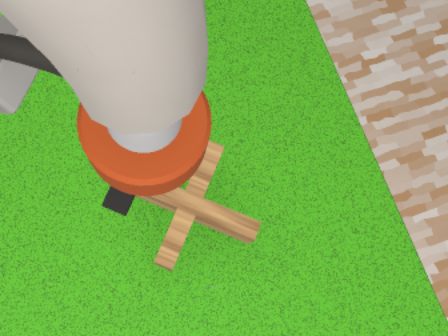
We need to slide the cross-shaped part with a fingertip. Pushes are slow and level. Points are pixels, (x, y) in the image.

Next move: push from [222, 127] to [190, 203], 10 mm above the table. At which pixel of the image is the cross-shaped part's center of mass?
[189, 205]

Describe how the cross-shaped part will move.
It slides along with almost no turn.
